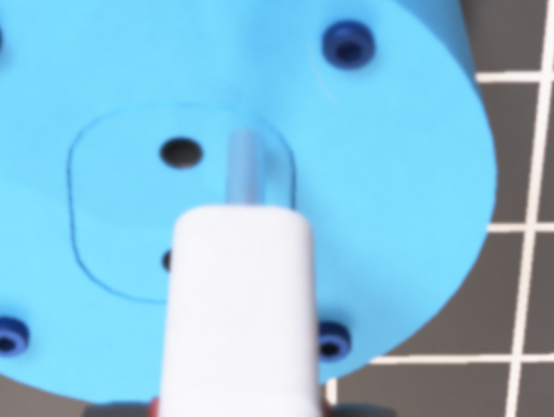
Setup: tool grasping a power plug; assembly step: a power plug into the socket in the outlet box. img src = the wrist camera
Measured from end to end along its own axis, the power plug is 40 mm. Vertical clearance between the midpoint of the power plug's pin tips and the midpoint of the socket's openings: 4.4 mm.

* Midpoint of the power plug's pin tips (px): [245, 196]
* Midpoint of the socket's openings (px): [182, 209]
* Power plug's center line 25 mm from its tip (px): [241, 394]
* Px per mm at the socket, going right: 7.9
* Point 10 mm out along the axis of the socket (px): [178, 277]
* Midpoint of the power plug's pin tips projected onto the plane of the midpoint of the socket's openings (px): [245, 168]
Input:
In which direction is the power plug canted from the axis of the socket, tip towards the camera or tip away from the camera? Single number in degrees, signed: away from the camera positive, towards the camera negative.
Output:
-0.7
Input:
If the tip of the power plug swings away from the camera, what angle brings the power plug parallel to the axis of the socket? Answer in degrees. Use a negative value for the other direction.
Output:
0.7
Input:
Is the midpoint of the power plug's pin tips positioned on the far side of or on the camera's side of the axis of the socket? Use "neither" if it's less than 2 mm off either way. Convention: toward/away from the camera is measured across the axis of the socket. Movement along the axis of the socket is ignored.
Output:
Camera's side
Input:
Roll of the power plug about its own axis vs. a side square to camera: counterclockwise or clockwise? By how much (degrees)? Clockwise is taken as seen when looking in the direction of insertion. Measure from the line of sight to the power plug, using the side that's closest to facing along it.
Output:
Counterclockwise, 0.3°
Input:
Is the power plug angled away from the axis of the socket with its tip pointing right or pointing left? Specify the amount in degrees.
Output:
Right, 1.1°
